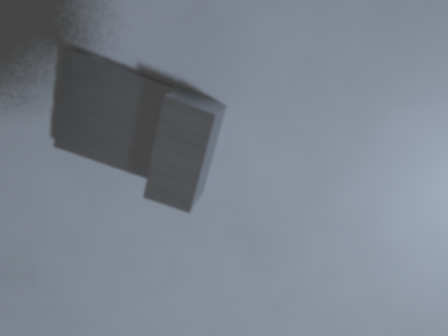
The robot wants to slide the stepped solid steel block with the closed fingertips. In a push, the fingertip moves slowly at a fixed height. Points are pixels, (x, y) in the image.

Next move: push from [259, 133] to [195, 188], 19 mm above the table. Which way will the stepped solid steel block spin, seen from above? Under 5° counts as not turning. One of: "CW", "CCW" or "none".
CW
